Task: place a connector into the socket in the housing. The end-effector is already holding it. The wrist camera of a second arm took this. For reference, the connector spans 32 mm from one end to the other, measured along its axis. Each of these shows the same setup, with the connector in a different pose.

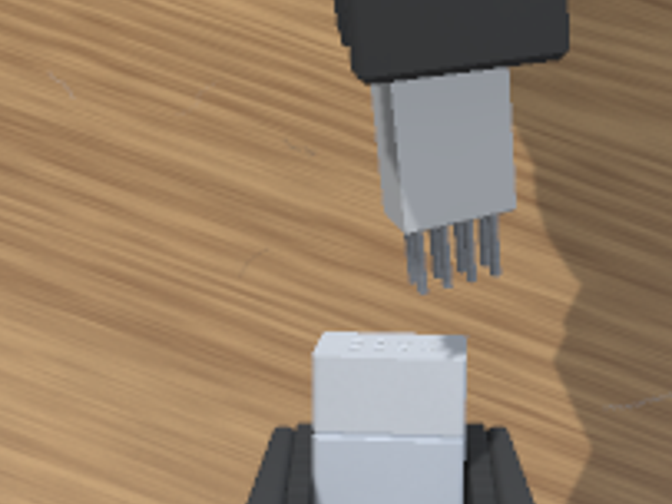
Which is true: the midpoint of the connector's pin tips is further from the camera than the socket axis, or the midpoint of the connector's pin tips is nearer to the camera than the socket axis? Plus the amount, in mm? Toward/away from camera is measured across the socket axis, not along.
Nearer, 6.8 mm
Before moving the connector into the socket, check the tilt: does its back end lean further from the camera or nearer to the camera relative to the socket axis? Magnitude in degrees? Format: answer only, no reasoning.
Nearer, 14 degrees
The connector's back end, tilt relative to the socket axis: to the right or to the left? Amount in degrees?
Left, 6 degrees
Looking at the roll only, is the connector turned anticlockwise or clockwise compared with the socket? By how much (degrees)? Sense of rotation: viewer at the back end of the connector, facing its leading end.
Anticlockwise, 22 degrees
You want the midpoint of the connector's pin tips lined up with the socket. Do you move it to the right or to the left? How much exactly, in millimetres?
Left, 6.2 mm

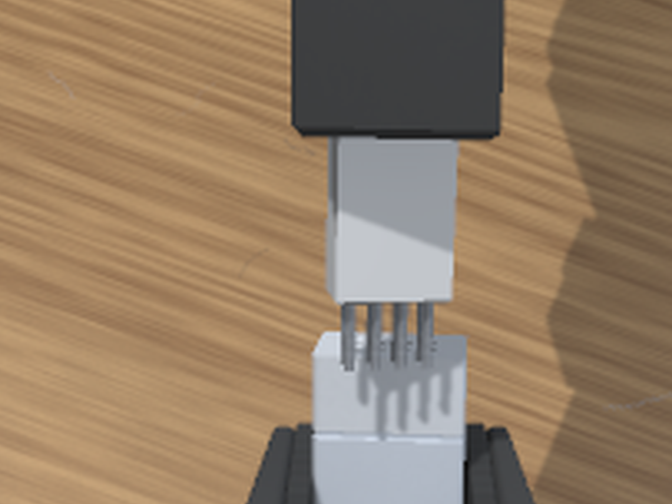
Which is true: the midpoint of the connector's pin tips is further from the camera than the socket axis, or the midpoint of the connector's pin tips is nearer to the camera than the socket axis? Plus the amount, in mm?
Nearer, 8.7 mm
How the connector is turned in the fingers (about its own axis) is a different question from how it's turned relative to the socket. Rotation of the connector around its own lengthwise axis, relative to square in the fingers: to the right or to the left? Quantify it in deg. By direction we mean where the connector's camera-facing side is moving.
Right, 15 degrees
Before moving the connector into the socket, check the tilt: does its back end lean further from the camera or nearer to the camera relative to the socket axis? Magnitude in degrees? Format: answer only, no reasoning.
Nearer, 1 degree
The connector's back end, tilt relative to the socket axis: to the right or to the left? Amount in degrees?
Right, 1 degree
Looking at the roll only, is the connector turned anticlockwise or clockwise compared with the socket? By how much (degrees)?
Anticlockwise, 15 degrees
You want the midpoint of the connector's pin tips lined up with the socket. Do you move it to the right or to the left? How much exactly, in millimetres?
Right, 0.6 mm

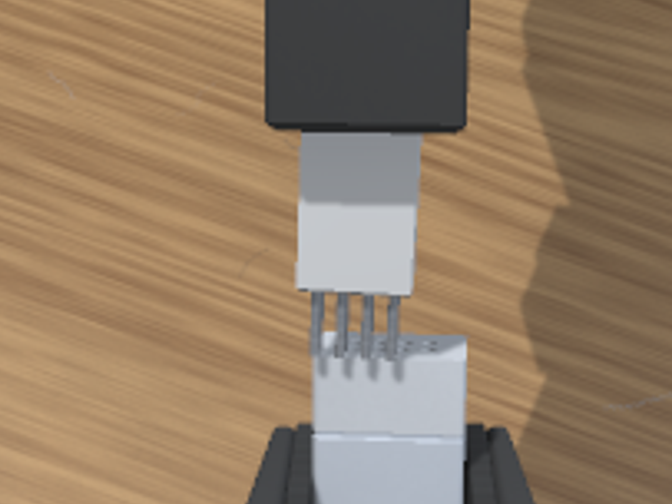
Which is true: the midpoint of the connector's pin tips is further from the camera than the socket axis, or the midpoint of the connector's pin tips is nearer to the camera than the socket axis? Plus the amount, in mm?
Nearer, 5.1 mm
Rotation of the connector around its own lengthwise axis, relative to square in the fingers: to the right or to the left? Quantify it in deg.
0 degrees
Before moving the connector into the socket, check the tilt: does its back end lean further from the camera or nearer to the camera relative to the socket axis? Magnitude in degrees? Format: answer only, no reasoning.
Nearer, 1 degree
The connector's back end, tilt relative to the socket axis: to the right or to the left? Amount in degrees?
Right, 2 degrees
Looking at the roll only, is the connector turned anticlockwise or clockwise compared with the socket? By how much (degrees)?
0 degrees
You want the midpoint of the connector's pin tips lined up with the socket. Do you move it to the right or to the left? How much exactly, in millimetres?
Right, 4.0 mm

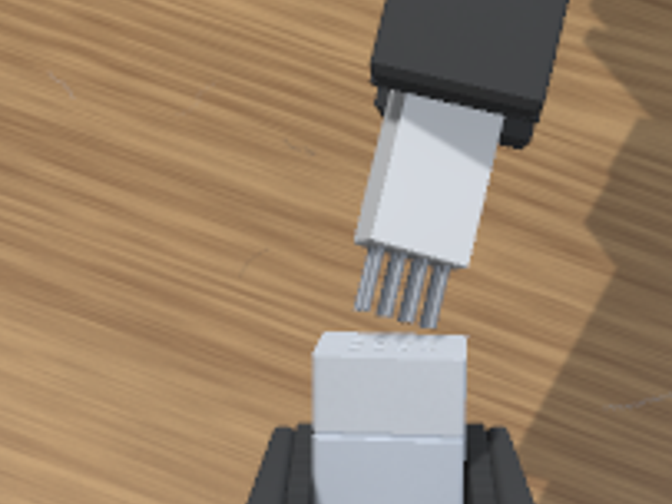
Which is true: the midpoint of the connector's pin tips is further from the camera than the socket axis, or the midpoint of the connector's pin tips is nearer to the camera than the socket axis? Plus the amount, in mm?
Further, 2.6 mm
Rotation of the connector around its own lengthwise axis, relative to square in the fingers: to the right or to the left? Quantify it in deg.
Right, 21 degrees
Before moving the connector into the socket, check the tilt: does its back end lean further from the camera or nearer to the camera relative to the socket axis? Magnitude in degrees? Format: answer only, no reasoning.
Further, 17 degrees
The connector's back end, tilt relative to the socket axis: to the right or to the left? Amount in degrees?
Right, 13 degrees
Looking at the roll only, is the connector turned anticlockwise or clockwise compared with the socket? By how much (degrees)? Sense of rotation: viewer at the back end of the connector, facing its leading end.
Anticlockwise, 21 degrees
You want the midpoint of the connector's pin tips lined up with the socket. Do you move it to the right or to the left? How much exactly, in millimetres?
Left, 0.2 mm
